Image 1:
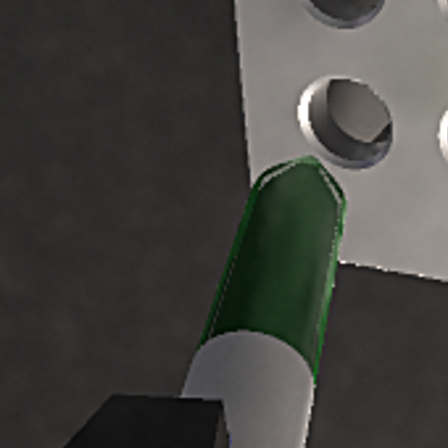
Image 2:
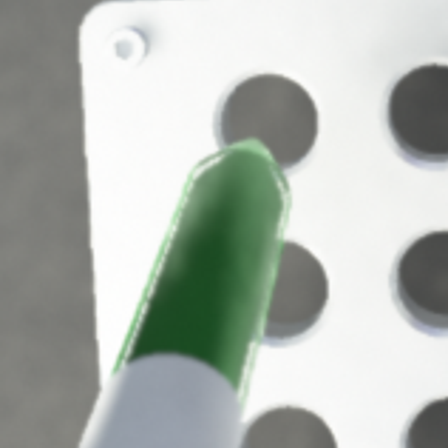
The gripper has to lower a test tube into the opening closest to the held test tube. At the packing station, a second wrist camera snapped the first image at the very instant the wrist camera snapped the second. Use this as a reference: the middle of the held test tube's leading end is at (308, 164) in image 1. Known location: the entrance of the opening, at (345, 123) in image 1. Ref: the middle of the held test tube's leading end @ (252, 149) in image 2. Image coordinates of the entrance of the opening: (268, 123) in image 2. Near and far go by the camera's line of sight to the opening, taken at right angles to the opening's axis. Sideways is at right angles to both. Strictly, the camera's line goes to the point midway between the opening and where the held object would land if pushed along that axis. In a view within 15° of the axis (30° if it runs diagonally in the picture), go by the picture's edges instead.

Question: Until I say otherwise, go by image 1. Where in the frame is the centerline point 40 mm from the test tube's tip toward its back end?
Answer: (253, 374)
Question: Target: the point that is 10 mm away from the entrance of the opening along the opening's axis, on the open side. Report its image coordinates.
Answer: (310, 156)
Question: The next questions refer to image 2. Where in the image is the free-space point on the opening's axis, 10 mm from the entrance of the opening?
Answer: (254, 137)
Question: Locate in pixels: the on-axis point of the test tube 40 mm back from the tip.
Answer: (173, 407)
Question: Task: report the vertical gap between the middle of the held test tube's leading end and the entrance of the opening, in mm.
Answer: 12.3 mm
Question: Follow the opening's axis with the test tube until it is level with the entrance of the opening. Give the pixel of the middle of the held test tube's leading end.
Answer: (270, 131)
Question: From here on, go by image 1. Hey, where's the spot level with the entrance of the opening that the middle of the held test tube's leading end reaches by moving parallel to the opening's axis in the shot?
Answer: (352, 123)
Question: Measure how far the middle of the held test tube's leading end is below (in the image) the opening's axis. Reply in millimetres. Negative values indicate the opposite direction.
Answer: 0.6
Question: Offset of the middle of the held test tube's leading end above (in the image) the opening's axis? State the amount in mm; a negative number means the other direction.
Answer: -0.6
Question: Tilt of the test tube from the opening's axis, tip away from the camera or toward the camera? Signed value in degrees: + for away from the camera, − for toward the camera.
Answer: 13
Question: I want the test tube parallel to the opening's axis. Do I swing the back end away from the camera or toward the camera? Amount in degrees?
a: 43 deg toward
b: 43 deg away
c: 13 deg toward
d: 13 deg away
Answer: d
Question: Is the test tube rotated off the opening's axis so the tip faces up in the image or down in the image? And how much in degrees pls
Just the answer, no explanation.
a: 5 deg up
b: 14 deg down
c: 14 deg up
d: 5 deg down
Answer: c
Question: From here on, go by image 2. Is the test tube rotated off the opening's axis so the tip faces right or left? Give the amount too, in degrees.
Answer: Left, 1 deg
